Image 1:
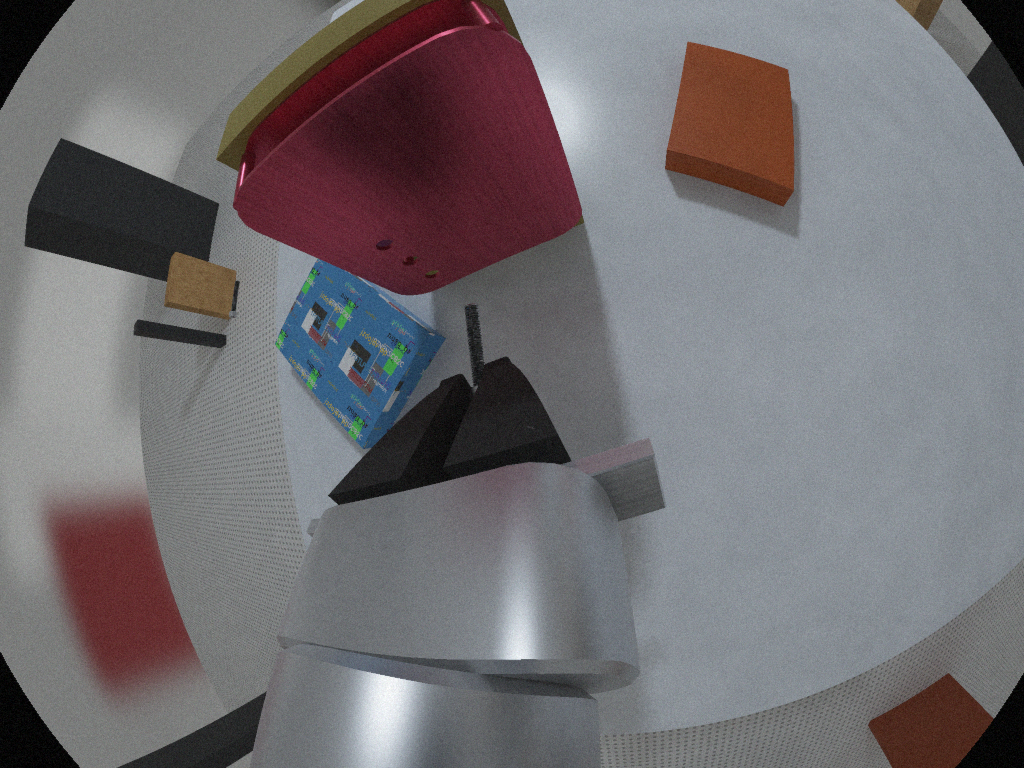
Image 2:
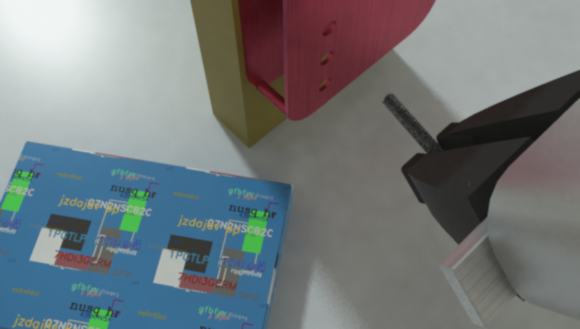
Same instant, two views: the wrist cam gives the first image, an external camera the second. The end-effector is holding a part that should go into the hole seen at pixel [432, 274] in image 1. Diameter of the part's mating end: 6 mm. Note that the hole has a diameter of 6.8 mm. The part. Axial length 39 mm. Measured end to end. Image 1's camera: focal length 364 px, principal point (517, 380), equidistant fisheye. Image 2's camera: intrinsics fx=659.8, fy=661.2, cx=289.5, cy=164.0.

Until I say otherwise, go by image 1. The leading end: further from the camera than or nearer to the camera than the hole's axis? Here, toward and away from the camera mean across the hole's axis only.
Nearer
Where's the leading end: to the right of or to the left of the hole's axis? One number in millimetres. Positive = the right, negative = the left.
12.5
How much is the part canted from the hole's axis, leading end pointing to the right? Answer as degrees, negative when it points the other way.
9
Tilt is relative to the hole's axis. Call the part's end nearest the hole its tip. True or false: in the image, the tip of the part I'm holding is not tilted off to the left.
True
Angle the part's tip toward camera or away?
away
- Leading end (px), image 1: (471, 305)
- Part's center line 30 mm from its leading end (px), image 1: (479, 378)
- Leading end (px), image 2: (387, 97)
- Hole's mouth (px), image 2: (325, 84)
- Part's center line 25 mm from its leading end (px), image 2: (427, 142)
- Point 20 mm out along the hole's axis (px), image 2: (360, 115)
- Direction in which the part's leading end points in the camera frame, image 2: [-0.55, -0.73, 0.40]
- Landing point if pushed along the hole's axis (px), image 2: (348, 65)
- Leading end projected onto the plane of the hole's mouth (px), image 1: (458, 261)
